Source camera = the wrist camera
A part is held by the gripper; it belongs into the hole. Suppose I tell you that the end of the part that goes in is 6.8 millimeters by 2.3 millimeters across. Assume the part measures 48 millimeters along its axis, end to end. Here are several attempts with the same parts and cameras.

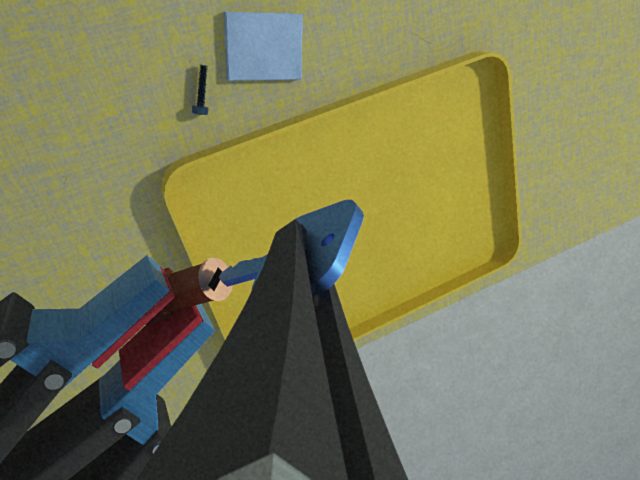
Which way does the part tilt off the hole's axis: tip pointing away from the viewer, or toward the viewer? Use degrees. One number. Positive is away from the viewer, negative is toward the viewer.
5
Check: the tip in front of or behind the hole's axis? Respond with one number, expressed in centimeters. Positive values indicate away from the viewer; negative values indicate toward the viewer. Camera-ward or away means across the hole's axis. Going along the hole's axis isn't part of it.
0.0
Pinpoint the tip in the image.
[223, 277]
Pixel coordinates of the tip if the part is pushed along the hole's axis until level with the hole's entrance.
[216, 279]

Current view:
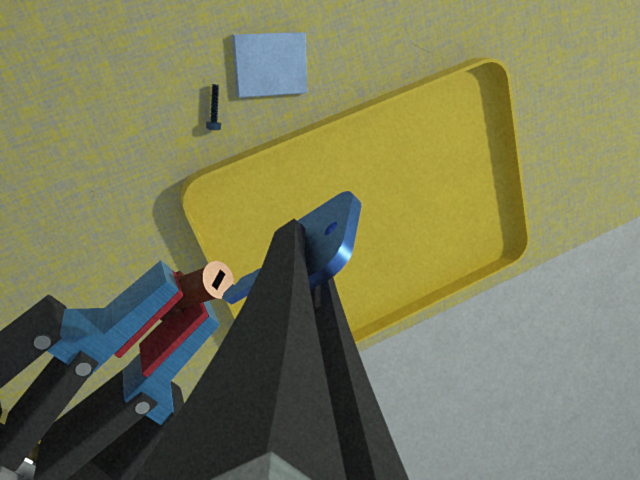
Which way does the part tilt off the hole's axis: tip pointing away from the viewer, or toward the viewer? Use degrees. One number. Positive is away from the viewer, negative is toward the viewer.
-4
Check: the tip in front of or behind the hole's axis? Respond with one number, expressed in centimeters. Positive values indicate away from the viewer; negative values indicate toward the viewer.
-1.8
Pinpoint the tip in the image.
[225, 297]
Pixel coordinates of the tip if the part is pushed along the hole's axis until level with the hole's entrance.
[180, 311]

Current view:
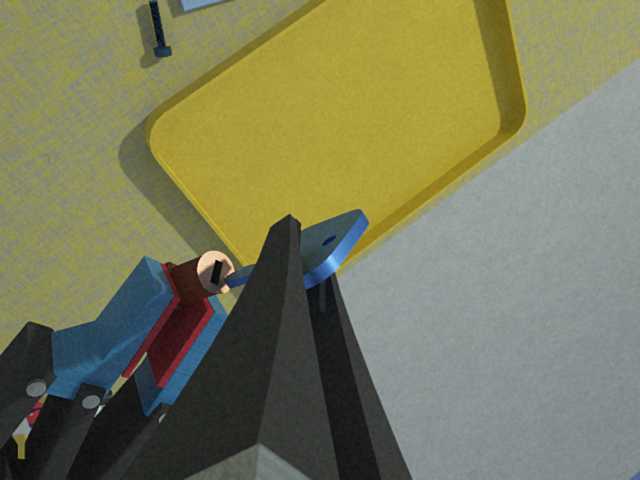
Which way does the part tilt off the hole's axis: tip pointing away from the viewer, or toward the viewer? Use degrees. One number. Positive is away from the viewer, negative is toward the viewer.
1
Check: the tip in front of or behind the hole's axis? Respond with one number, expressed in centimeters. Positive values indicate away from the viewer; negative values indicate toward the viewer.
0.2
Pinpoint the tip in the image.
[227, 280]
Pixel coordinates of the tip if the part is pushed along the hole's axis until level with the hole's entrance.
[224, 281]

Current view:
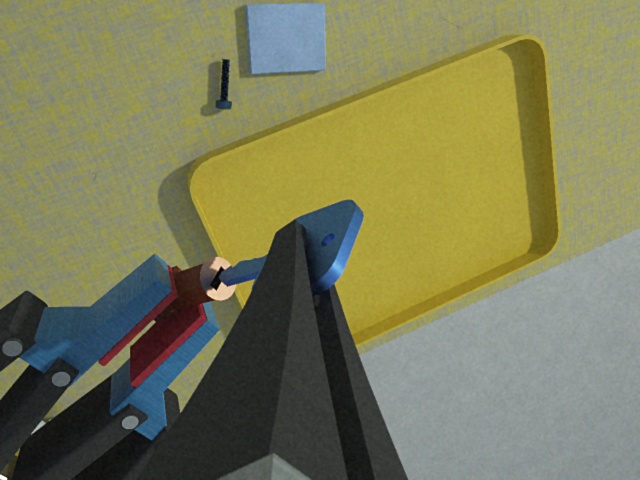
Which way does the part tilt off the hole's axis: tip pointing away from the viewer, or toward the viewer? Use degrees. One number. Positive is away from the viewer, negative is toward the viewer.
0
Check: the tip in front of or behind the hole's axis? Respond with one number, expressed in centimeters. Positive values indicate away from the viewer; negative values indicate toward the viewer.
0.0
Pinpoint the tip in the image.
[223, 277]
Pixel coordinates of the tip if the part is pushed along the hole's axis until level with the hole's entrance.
[218, 278]

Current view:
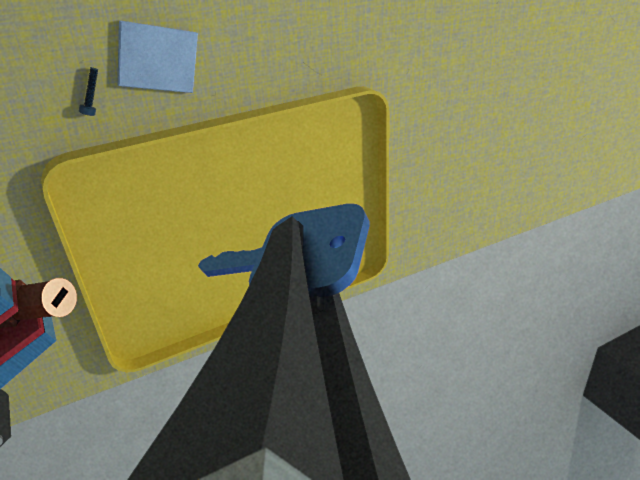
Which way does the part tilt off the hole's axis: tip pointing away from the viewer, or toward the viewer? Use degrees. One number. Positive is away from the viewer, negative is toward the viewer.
0
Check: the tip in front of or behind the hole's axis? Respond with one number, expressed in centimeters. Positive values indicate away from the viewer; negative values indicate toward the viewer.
-0.2
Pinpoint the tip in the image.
[201, 266]
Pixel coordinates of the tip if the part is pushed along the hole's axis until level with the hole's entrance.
[52, 287]

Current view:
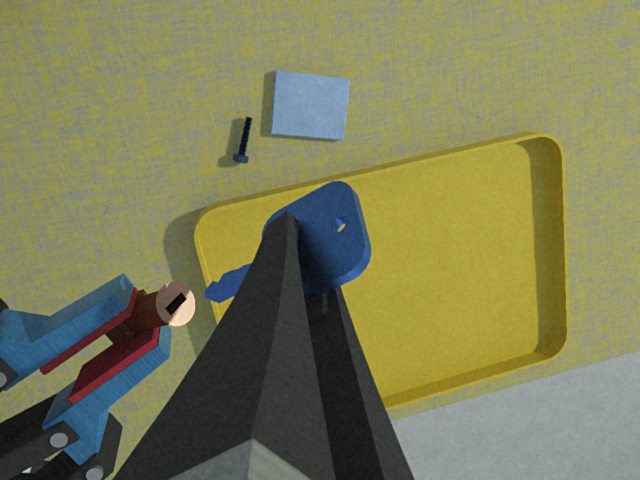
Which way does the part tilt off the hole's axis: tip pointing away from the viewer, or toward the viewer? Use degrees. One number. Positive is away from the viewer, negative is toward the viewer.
-19
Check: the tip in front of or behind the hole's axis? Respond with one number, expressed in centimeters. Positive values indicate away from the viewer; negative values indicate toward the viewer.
0.0
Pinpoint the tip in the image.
[207, 295]
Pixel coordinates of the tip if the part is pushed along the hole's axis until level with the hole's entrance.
[175, 303]

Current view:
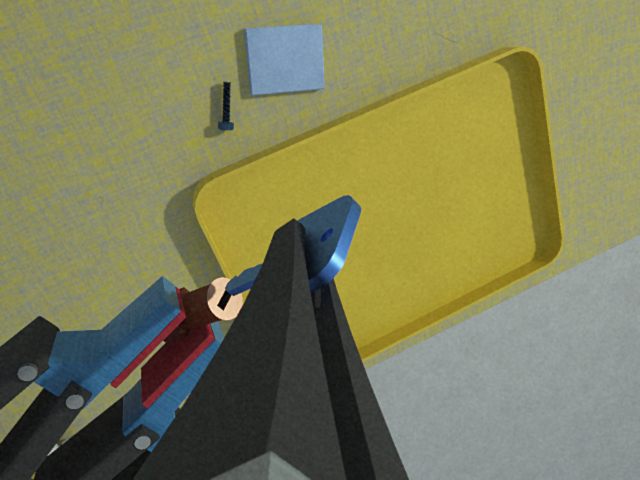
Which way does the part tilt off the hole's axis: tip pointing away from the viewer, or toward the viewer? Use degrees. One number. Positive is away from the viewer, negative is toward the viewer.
0
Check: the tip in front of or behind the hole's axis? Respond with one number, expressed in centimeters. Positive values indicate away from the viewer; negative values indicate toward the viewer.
-0.2
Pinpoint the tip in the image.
[228, 287]
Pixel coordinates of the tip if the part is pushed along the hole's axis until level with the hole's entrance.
[217, 291]

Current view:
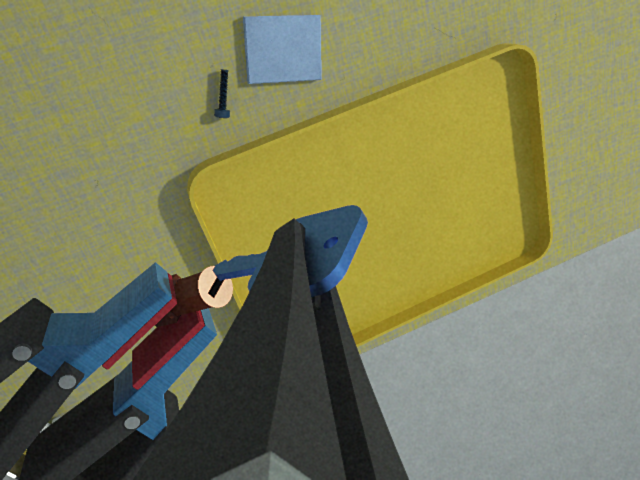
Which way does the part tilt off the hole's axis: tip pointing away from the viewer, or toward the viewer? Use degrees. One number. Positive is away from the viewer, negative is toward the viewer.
-3
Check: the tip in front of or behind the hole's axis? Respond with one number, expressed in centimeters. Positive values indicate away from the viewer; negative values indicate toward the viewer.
-0.6
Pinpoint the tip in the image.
[216, 270]
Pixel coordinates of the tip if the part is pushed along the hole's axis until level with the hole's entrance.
[195, 277]
